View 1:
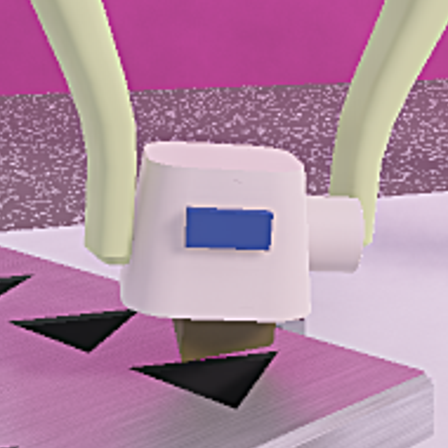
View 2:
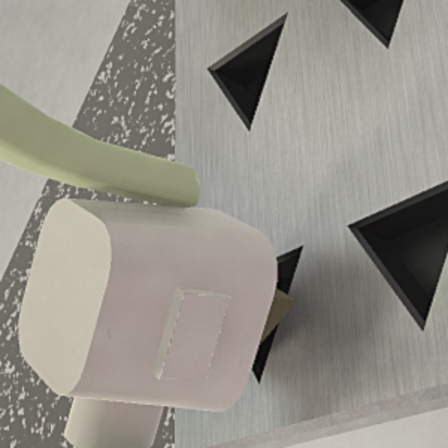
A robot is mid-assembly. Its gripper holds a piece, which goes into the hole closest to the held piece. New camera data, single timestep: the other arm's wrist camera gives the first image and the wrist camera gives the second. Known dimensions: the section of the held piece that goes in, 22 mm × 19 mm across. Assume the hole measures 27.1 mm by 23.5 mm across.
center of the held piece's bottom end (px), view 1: [208, 344]
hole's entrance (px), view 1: [214, 374]
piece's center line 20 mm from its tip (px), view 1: [216, 243]
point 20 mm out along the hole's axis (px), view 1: [210, 272]
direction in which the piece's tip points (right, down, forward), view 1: [-0.07, 0.96, 0.27]
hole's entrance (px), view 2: [256, 304]
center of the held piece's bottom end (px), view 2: [258, 310]
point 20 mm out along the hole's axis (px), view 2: [170, 285]
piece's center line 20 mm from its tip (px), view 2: [163, 302]
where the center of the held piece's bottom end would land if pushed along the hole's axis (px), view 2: [273, 313]
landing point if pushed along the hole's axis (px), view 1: [209, 363]
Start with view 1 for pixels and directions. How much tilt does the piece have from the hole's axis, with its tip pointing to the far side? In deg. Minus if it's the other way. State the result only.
0
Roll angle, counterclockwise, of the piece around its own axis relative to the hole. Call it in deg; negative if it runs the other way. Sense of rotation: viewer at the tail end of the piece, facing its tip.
-37
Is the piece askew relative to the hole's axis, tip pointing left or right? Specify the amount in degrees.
left, 6 degrees
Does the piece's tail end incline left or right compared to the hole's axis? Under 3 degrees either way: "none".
right
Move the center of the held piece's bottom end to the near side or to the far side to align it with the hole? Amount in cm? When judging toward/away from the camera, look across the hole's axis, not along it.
near side, 0.6 cm
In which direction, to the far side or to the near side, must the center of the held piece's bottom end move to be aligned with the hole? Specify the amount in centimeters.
near side, 0.6 cm
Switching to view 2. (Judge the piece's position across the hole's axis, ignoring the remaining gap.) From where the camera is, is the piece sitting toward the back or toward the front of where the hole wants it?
front
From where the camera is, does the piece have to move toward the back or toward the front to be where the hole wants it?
back
